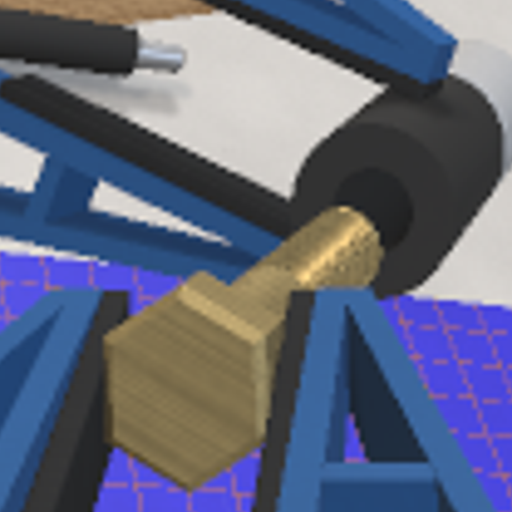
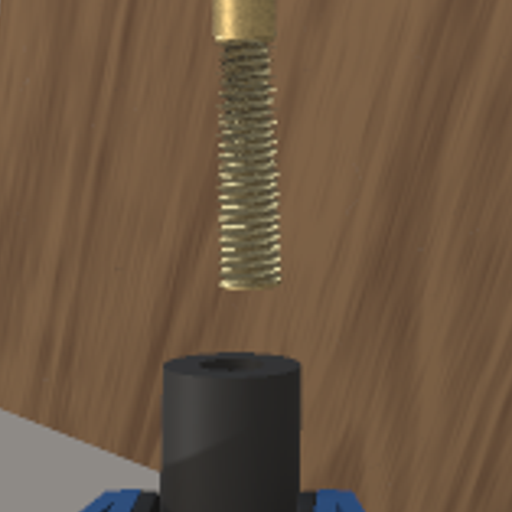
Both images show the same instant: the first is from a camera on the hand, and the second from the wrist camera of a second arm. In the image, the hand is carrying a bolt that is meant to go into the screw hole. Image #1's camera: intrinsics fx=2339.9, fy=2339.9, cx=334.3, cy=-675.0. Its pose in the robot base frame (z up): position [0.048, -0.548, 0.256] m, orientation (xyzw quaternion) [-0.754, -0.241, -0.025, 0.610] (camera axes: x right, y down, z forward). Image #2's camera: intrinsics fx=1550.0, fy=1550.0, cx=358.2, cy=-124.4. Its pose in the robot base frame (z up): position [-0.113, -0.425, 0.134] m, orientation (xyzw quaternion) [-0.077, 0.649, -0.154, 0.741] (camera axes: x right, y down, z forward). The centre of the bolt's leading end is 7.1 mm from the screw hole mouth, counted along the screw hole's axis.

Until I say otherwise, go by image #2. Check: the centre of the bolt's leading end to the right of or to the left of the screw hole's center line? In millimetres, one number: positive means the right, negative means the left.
1.6

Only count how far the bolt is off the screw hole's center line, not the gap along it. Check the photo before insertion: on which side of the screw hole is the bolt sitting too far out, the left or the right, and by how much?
The right, 1.6 mm

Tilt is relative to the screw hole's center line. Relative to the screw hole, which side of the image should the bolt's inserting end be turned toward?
Left

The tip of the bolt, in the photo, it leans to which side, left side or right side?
right

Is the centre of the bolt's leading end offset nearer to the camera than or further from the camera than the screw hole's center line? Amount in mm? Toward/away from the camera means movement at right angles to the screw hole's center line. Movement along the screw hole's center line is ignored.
0.5 mm nearer
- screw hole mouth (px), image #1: (372, 210)
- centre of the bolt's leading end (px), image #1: (342, 250)
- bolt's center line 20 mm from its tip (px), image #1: (279, 306)
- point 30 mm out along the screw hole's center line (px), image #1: (281, 307)
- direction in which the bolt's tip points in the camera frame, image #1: [0.21, 0.20, 0.96]
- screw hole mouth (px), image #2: (232, 364)
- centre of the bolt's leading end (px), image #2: (250, 286)
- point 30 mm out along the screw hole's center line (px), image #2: (237, 36)
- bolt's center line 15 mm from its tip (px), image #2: (247, 121)
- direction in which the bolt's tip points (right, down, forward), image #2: [0.03, 0.99, -0.12]
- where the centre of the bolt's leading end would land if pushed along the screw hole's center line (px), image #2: (249, 365)
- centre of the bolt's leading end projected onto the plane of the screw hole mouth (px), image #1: (361, 229)
